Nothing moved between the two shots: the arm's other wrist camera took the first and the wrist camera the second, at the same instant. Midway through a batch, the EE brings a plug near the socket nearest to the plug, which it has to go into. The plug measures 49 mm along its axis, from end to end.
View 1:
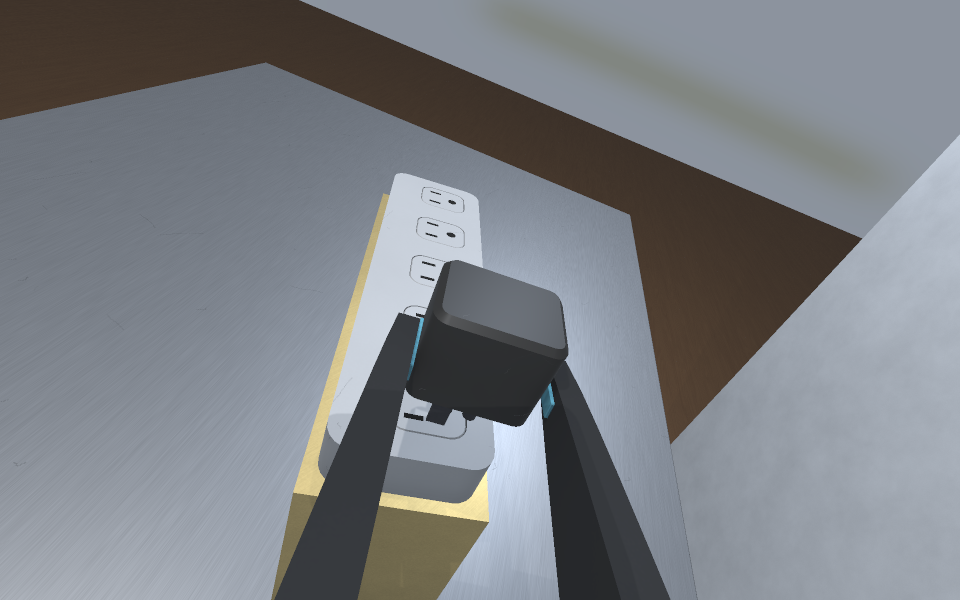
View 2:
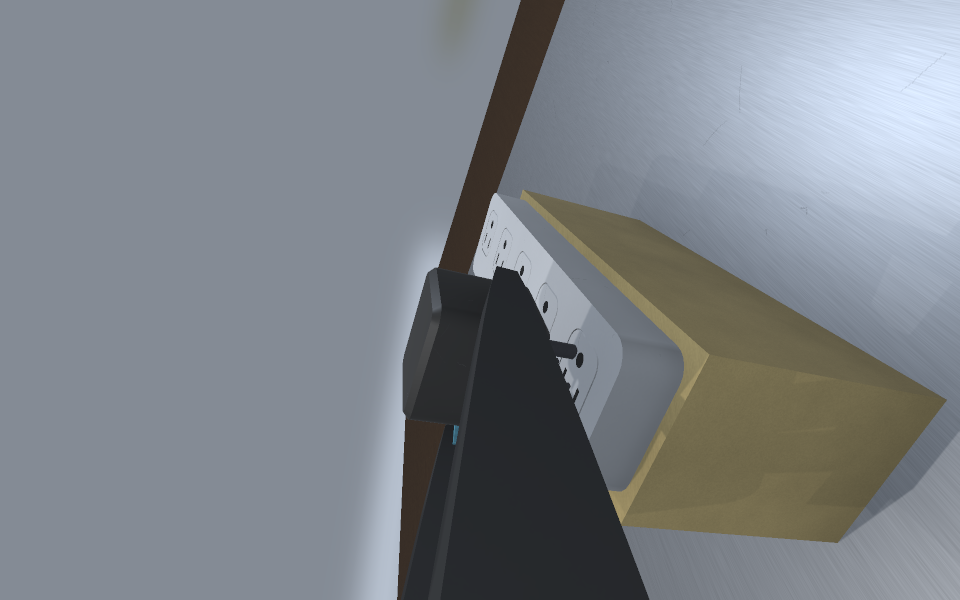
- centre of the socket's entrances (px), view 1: [429, 405]
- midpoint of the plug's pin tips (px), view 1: [451, 411]
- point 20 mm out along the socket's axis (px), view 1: [445, 366]
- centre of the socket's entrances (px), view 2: [573, 374]
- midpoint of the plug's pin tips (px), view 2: [567, 366]
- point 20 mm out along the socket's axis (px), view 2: [519, 365]
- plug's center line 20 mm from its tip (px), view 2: [509, 356]
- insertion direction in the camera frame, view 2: [0.95, 0.19, 0.25]
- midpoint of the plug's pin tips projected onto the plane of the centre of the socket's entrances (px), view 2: [587, 370]
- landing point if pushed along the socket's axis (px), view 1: [445, 424]
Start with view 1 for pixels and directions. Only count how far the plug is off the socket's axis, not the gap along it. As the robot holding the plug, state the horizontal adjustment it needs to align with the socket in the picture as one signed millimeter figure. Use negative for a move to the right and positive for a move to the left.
+8.0 mm
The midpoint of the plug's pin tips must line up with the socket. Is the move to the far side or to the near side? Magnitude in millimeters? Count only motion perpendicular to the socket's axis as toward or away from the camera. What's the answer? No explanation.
4.8 mm to the far side
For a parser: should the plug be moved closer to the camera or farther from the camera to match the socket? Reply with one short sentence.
It should be moved farther from the camera.
